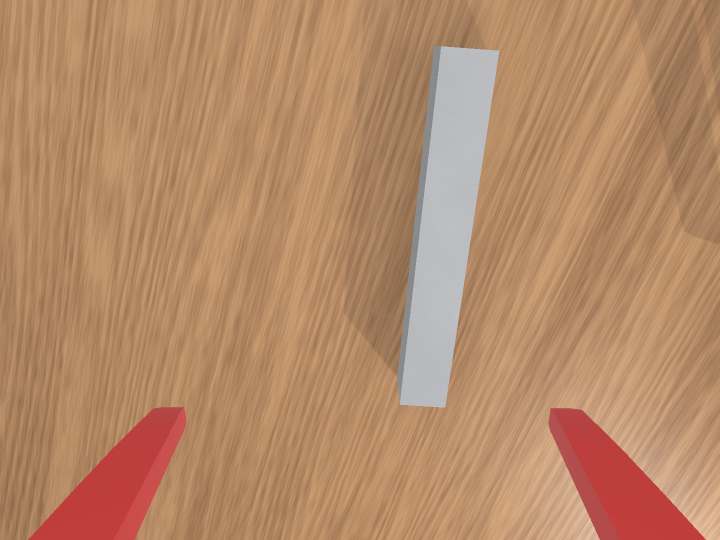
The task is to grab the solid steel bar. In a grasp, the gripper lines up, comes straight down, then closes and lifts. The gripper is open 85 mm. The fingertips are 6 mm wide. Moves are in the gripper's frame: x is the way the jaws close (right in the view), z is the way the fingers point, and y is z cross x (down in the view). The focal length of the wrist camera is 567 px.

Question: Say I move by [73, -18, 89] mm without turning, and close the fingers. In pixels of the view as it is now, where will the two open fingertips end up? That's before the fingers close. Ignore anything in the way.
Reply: [450, 226] and [683, 226]

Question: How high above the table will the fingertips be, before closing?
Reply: 6 mm

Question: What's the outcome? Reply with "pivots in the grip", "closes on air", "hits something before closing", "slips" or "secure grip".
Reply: hits something before closing

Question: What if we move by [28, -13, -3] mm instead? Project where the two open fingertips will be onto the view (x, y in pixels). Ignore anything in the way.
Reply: [300, 374] and [687, 375]

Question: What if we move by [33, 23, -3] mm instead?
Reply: [328, 501] and [679, 503]

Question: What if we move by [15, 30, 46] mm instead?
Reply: [282, 405] and [542, 406]

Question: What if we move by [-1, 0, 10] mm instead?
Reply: [191, 390] and [531, 391]
